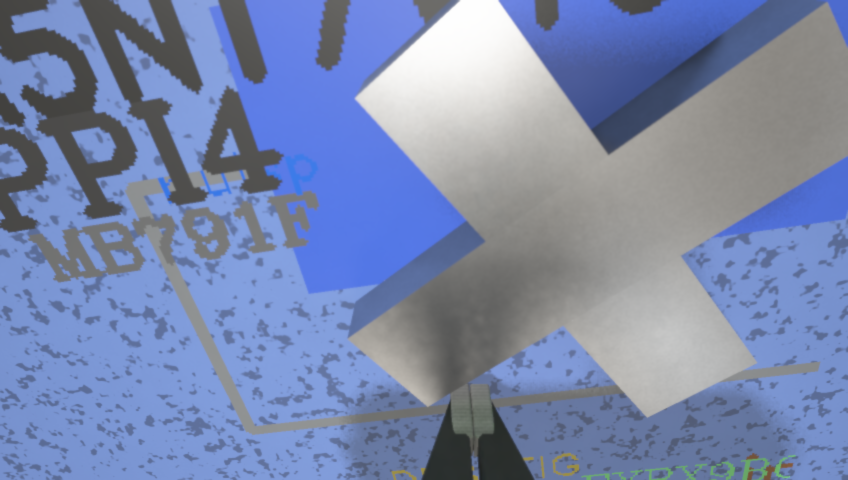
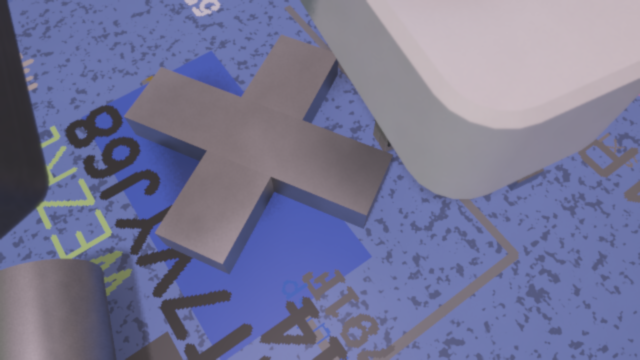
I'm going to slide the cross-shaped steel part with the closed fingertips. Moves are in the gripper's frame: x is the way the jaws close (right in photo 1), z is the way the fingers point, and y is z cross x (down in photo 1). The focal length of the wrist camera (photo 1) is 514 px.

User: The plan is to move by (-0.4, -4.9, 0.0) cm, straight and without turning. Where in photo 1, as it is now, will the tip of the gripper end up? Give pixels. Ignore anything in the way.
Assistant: (459, 239)

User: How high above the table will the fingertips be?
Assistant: 0.6 cm

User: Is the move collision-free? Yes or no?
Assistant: No
